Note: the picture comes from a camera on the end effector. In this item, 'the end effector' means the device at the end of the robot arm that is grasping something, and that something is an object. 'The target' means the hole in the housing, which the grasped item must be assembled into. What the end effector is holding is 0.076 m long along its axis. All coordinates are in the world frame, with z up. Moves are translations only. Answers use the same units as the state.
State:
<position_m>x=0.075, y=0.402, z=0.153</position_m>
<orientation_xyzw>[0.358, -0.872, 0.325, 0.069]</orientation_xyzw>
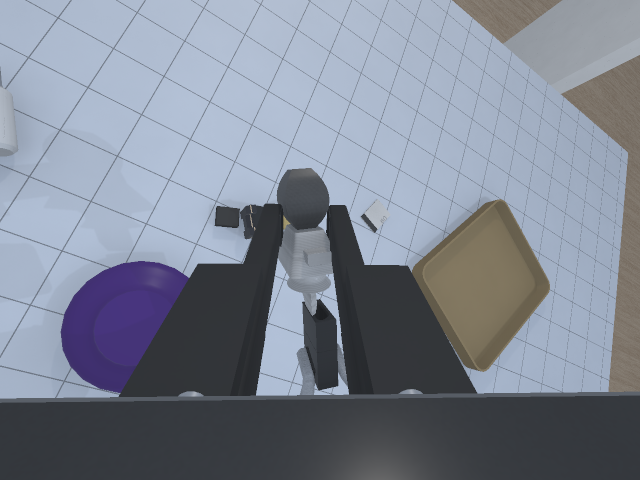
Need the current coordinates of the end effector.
x=0.075, y=0.402, z=0.153
